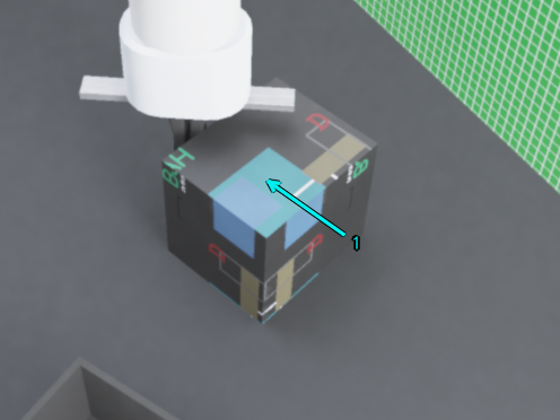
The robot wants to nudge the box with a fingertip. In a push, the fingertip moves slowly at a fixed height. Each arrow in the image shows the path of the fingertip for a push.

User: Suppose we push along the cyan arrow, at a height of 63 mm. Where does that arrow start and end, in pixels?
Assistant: From [343, 234] to [268, 181]

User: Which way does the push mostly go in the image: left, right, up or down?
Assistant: left

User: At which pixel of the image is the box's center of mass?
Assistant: [269, 199]

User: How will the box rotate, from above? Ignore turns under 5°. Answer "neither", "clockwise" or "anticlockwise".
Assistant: neither
